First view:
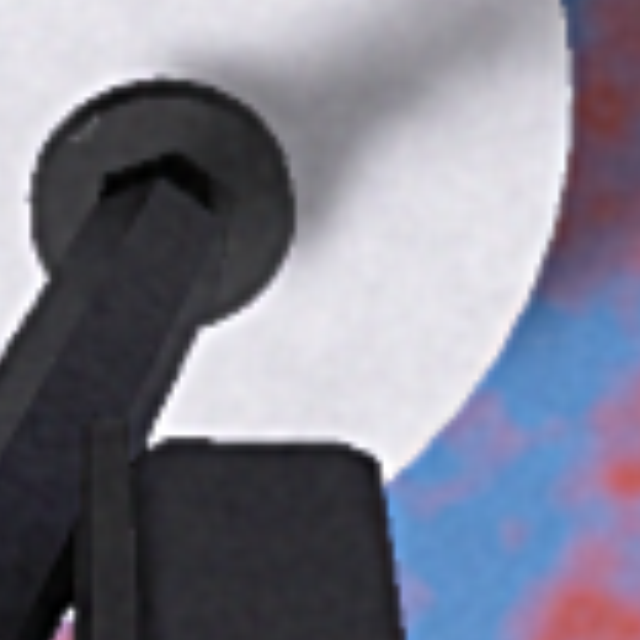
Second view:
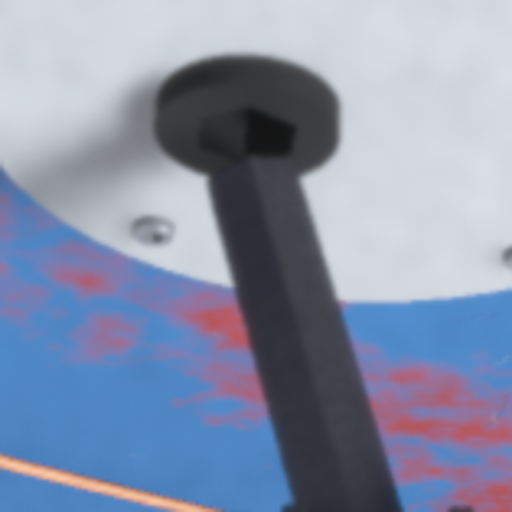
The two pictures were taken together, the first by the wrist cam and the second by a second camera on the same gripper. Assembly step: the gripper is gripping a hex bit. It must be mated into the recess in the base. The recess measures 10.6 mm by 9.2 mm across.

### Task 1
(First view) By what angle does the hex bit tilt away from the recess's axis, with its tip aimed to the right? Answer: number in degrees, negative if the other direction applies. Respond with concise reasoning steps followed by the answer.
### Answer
Tip at (159, 242)
30 mm back along its center line: (35, 470)
If it were straight, that would be at (191, 496)
The difference has a component of 152.1 px to the left
At about 18.28 px/mm, that's 152.1 / 18.28 = 8.3 mm
Its rear end leans asin(8.3 / 30) = 16° that way, so its tip points to the right
Answer: 16
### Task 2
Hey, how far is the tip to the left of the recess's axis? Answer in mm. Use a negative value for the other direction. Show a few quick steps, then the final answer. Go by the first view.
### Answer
Tip at (159, 242), recess at (162, 219)
Gap along the axis ≈ 4.3 mm
Pushed straight in, it lands at (155, 212)
Its miss has a component of 6.2 px to the left
Scale that way ≈ 14.81 px/mm
Offset = 6.2 / 14.81 = 0.4 mm
Answer: 0.4
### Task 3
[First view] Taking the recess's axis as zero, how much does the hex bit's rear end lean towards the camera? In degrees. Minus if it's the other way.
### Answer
4
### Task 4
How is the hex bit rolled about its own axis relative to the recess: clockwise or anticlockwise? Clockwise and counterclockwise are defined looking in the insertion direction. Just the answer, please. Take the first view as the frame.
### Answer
anticlockwise
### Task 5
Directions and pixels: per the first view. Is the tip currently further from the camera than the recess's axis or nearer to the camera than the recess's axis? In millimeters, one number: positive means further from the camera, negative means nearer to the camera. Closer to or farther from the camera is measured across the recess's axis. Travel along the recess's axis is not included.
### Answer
-0.6
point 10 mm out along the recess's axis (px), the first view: (172, 290)
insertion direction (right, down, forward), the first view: [0.03, -0.40, 0.92]
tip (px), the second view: (250, 178)
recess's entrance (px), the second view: (247, 136)
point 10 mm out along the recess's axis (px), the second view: (242, 227)
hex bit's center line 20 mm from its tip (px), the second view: (305, 364)
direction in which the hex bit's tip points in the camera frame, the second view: [-0.27, -0.87, 0.40]
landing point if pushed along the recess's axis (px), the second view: (252, 139)
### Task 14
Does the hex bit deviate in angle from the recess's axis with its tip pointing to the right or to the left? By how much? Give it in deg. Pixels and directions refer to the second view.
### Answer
17° left
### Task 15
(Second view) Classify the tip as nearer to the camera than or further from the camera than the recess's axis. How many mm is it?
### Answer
0.4 mm further
